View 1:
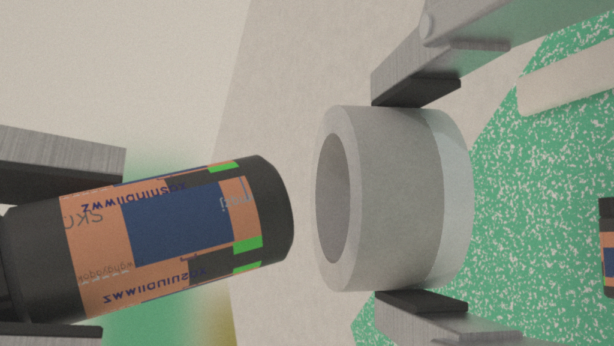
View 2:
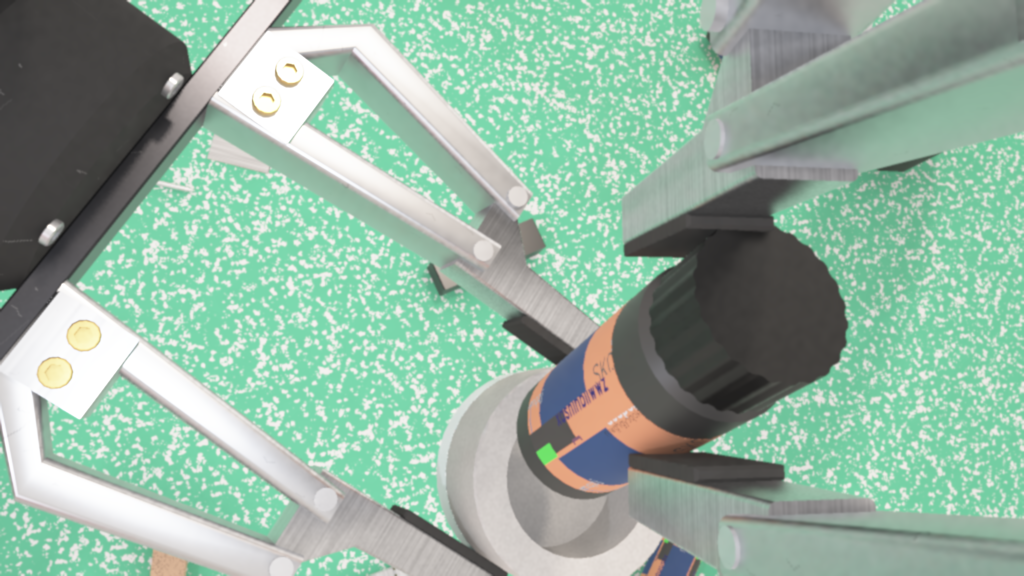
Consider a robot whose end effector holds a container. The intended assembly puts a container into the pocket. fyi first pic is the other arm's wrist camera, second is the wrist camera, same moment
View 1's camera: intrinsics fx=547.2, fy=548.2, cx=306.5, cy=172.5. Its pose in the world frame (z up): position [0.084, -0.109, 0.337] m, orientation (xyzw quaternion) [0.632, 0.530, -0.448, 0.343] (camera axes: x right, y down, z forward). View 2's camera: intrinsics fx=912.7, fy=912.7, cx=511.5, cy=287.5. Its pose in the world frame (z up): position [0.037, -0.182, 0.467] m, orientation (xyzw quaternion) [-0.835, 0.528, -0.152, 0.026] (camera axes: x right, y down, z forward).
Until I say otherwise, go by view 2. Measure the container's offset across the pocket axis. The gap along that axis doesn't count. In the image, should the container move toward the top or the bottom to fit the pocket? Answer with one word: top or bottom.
bottom
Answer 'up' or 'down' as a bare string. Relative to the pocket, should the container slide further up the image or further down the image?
down
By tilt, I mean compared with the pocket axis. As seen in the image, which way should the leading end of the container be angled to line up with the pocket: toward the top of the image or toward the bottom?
top
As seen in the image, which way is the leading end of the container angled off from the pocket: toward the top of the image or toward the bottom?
bottom
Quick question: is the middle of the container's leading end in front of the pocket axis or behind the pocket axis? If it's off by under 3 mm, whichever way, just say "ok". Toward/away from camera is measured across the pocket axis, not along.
in front
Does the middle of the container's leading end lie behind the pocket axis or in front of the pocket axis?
in front
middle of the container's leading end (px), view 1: [275, 206]
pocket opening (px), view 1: [330, 197]
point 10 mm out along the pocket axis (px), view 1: [292, 197]
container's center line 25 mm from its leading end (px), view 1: [164, 234]
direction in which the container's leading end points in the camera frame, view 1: [0.90, -0.21, 0.38]
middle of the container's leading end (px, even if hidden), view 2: [573, 437]
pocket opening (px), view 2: [580, 477]
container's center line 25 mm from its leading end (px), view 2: [632, 396]
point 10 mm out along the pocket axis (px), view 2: [602, 479]
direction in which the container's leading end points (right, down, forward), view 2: [-0.34, 0.41, 0.85]
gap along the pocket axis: 16.4 mm
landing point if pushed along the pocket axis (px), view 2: [540, 436]
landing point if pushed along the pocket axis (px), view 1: [344, 205]
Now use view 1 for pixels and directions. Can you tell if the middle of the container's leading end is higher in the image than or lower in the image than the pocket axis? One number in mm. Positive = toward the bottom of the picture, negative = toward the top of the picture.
1.9
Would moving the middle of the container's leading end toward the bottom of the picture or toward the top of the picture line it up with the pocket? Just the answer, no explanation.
up
